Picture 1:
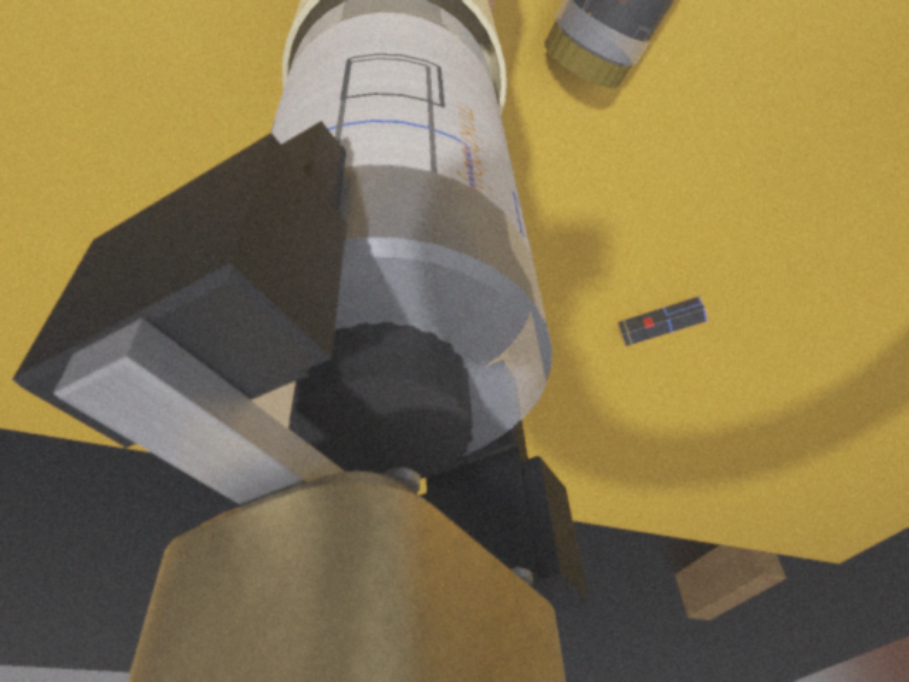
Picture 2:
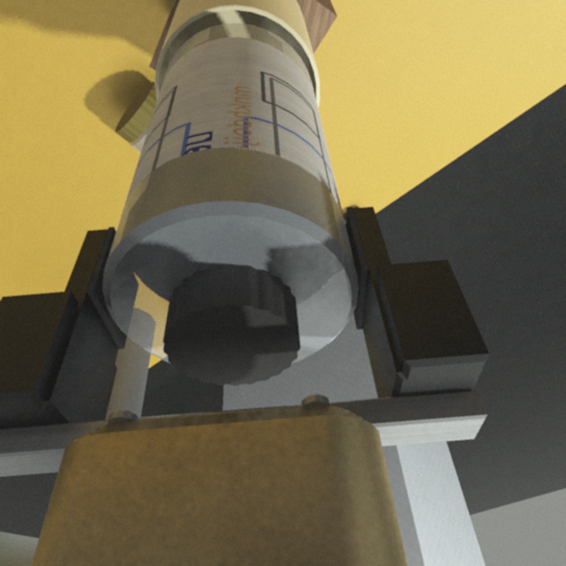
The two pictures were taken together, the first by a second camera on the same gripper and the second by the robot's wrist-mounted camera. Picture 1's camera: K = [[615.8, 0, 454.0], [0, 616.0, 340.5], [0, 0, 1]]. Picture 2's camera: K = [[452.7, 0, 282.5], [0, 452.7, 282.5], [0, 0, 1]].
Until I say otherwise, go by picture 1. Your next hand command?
It's lined up and straight, so guide it straight in.
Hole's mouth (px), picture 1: (395,92)
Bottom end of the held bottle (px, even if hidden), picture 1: (393,101)
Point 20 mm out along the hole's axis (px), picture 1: (395,121)
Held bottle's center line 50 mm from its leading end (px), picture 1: (390,189)
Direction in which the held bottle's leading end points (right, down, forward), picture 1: [-0.05, -0.72, 0.69]
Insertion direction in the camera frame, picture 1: [-0.05, -0.72, 0.69]
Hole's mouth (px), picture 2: (238,98)
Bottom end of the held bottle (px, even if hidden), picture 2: (239,103)
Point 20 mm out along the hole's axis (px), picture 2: (238,119)
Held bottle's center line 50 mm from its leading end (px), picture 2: (237,167)
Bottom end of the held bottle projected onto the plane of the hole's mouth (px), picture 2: (239,96)
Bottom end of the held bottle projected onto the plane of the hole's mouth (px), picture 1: (393,91)
